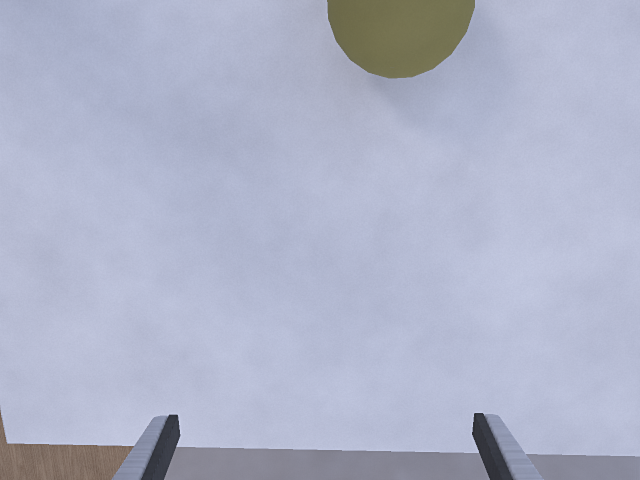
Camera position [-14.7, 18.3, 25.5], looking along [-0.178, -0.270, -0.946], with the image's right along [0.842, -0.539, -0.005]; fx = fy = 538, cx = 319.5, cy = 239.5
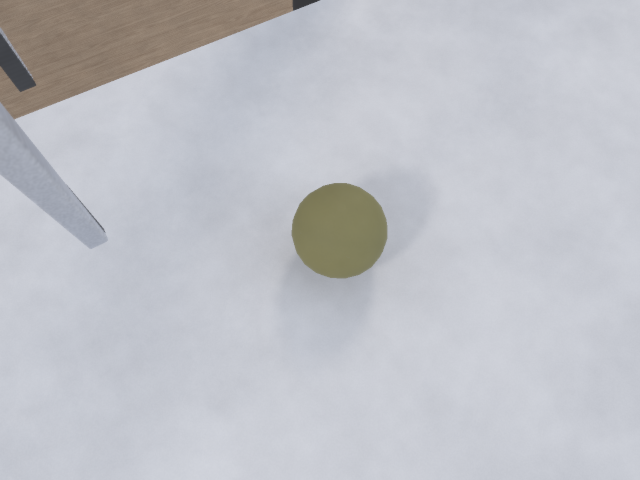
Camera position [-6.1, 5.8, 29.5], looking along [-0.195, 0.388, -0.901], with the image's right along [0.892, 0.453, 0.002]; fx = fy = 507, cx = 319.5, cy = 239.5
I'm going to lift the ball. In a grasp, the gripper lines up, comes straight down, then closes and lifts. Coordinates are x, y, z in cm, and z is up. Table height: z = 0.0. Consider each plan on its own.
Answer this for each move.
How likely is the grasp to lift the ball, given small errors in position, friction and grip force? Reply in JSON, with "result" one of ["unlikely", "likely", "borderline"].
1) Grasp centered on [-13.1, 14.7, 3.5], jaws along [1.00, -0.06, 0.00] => {"result": "unlikely"}
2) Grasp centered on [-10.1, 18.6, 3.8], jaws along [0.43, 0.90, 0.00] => {"result": "borderline"}
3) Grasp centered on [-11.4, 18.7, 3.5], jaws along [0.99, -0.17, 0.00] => {"result": "likely"}
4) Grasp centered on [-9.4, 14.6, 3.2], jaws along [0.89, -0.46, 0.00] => {"result": "unlikely"}
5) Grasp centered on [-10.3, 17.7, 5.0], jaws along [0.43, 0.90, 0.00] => {"result": "unlikely"}
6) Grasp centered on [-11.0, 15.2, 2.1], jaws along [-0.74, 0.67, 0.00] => {"result": "unlikely"}
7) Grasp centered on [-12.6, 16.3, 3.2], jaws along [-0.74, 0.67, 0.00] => {"result": "unlikely"}
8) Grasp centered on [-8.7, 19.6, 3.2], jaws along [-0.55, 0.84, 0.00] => {"result": "unlikely"}
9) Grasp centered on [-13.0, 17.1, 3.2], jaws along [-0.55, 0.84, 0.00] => {"result": "unlikely"}
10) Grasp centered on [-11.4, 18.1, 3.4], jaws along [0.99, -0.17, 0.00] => {"result": "likely"}
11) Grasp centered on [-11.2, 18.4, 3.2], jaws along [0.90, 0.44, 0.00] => {"result": "likely"}
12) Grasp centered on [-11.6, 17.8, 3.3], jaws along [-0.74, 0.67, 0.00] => {"result": "likely"}
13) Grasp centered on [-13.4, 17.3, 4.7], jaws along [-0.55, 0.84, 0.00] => {"result": "unlikely"}
